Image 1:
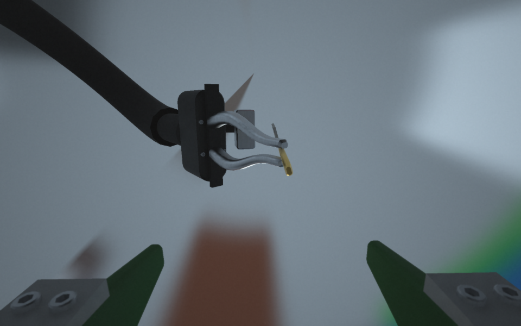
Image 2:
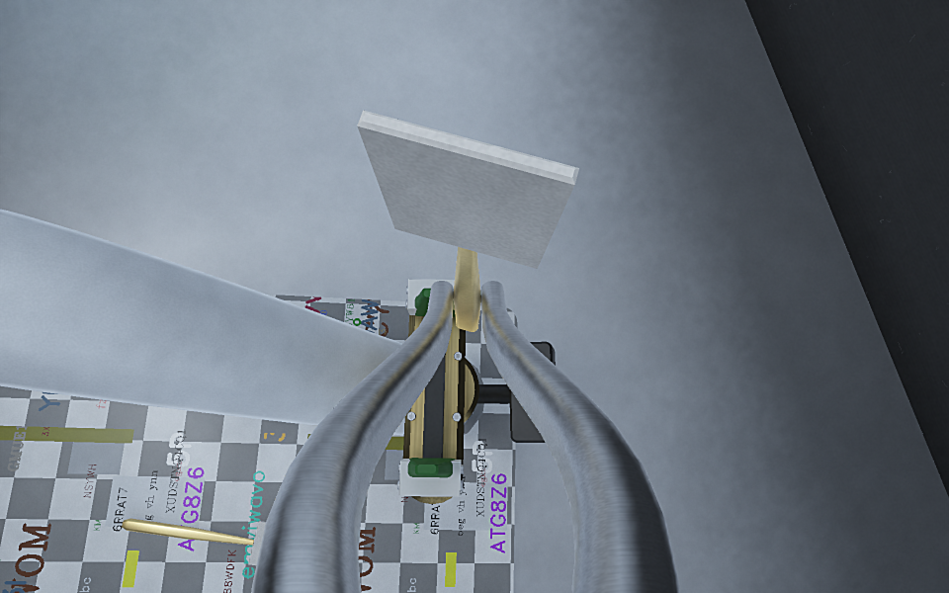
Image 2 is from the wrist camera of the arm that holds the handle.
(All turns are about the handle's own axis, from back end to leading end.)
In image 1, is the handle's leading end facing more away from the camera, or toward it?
toward

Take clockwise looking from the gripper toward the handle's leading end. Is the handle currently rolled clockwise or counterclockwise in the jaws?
clockwise
